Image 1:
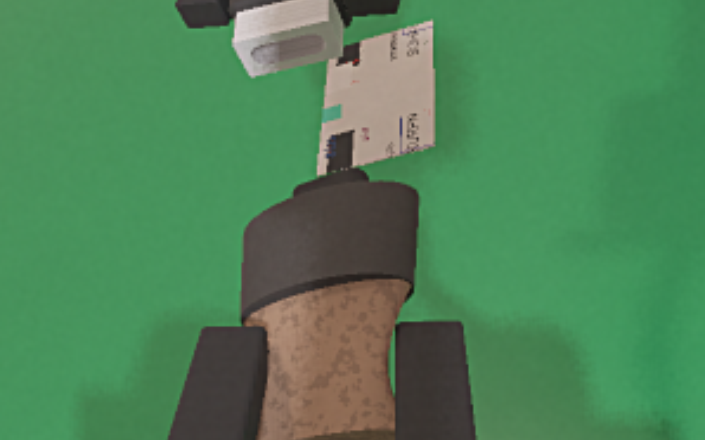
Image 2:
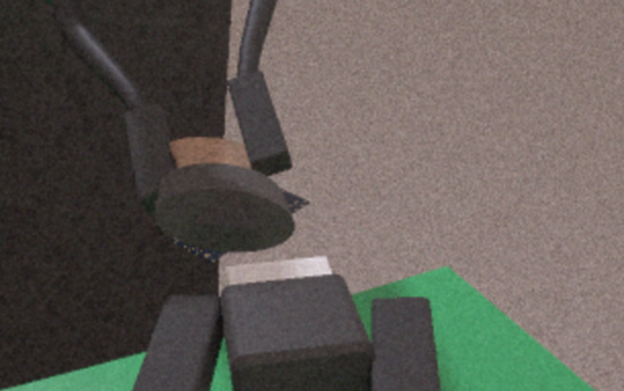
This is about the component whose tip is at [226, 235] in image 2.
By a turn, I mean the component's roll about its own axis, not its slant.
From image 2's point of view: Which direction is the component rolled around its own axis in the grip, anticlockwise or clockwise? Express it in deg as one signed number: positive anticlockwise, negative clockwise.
-26
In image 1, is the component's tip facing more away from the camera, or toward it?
Away
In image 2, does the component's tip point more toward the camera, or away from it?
Toward
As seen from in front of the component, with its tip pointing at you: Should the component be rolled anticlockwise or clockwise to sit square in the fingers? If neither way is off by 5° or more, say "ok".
Anticlockwise
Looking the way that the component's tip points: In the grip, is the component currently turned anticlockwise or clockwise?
Anticlockwise
